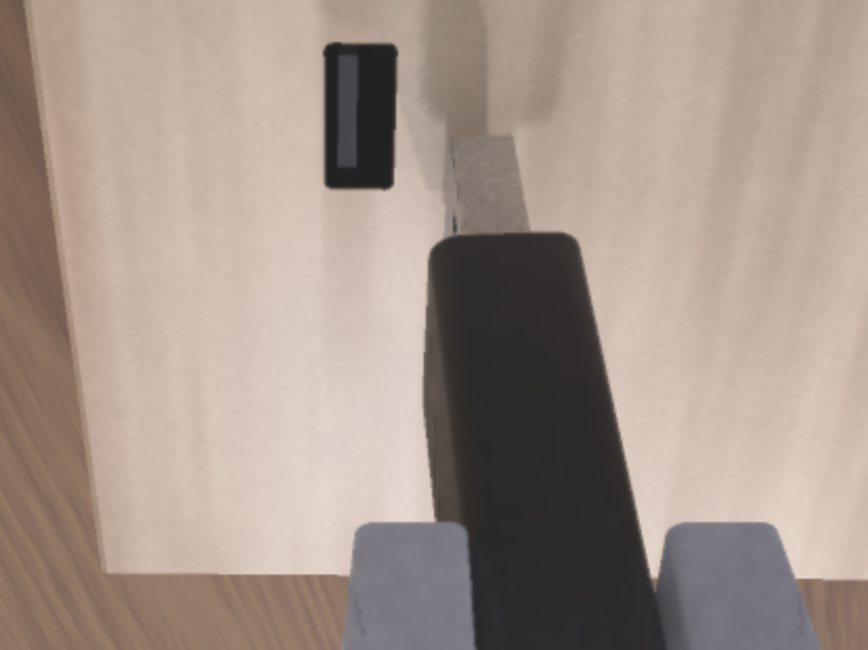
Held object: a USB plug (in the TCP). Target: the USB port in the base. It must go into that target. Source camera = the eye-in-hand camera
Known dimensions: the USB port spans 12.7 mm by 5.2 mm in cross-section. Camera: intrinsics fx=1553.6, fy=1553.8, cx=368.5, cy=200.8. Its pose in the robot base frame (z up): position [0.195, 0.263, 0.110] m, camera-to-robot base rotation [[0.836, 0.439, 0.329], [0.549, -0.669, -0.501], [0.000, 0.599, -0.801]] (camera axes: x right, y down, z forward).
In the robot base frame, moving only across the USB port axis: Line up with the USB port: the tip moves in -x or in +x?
-x

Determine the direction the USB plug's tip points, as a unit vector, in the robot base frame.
[-0.12, 0.08, -0.99]

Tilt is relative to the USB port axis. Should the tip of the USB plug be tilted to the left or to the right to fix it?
The tip should be tilted to the right.

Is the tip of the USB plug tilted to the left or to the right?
The tip is tilted to the left.

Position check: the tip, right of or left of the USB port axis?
Right

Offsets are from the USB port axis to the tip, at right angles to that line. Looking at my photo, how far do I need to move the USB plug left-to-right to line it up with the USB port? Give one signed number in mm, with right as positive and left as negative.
-8.1 mm

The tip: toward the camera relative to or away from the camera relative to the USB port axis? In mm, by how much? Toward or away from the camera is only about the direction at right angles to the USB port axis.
Away, 5.0 mm

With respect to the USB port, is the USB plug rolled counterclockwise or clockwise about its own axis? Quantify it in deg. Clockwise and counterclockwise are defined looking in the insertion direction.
Counterclockwise, 1 deg

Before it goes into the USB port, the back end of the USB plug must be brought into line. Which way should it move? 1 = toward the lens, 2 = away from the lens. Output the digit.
1
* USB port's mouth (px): (359, 118)
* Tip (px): (476, 195)
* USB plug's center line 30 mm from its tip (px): (532, 555)
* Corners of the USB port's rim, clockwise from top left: (323, 42), (398, 43), (394, 190), (324, 189)
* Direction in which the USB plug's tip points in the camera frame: [-0.06, -0.70, 0.71]
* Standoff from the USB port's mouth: 3.1 mm
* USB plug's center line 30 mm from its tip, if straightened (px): (506, 512)
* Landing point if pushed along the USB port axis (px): (474, 170)
